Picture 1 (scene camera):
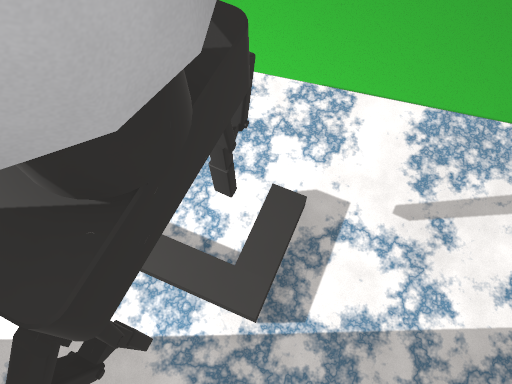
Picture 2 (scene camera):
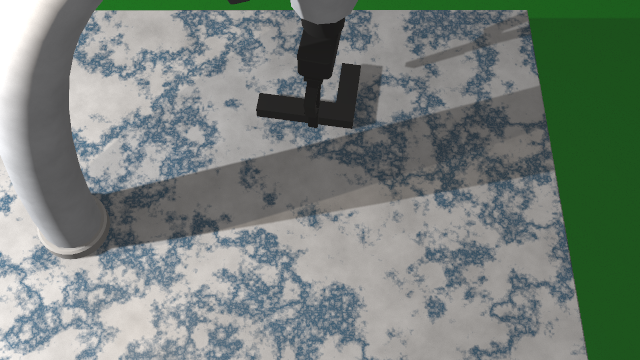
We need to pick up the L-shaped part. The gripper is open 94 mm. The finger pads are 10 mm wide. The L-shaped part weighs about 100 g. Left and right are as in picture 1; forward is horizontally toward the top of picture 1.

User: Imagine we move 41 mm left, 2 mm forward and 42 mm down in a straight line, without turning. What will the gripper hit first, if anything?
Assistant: Nothing
